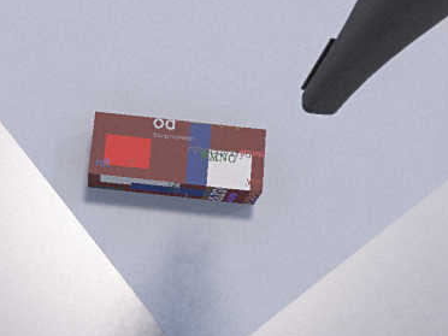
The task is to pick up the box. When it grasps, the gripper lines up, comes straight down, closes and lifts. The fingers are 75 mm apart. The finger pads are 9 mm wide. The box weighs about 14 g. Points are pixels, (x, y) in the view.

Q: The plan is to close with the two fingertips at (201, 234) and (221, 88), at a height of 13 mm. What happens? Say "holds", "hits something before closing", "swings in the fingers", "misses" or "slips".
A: holds
